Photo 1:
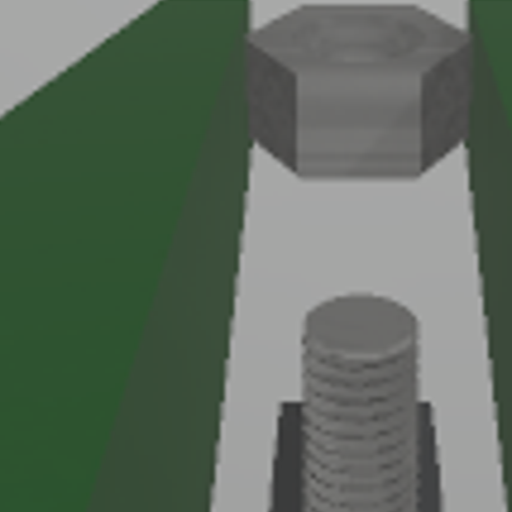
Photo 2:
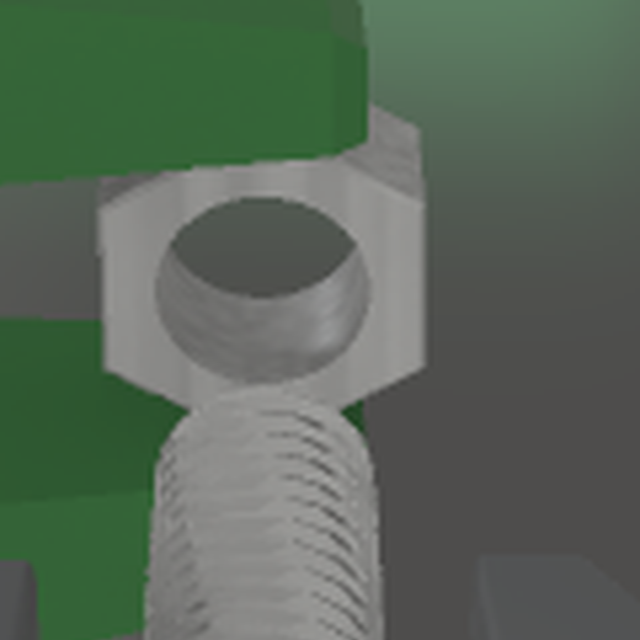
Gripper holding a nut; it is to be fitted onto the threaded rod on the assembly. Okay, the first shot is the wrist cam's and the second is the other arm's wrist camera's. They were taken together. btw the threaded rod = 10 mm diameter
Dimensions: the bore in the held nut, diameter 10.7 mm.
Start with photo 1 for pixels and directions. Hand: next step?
It's lined up and straight, so slide it straight on.
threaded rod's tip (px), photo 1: (360, 322)
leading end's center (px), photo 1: (358, 136)
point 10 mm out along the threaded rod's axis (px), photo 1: (360, 211)
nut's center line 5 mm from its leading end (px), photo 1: (358, 78)
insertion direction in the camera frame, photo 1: [0.00, 0.97, 0.24]
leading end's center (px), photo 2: (262, 291)
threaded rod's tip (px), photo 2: (264, 476)
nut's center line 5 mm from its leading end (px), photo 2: (262, 242)
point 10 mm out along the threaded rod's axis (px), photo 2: (264, 359)
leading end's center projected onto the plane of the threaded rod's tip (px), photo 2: (262, 479)
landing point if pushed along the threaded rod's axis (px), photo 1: (358, 322)
